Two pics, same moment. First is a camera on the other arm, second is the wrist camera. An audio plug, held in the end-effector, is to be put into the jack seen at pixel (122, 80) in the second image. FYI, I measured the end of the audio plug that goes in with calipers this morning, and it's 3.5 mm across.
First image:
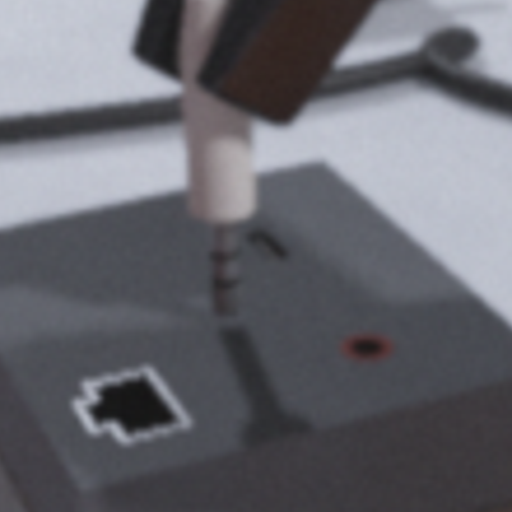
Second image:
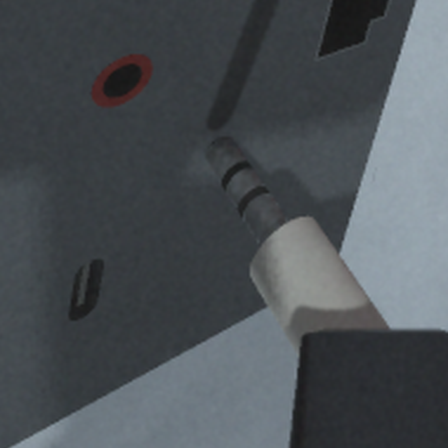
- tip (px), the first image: (227, 312)
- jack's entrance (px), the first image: (367, 347)
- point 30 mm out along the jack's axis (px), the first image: (366, 107)
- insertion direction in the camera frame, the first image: [0.06, 0.86, 0.51]
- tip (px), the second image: (217, 145)
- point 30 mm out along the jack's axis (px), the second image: (282, 357)
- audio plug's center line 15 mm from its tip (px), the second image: (289, 257)
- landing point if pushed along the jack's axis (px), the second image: (212, 137)
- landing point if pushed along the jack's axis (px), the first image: (227, 322)
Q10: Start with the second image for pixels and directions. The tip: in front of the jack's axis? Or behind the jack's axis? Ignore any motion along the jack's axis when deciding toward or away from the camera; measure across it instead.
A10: behind
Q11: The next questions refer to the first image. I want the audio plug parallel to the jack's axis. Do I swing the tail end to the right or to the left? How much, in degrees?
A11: 0 degrees
